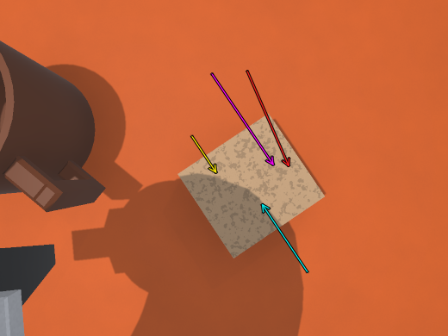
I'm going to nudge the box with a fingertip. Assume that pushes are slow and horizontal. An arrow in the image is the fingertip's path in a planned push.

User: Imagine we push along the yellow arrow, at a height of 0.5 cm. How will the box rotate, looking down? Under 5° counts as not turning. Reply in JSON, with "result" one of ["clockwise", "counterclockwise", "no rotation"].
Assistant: {"result": "counterclockwise"}
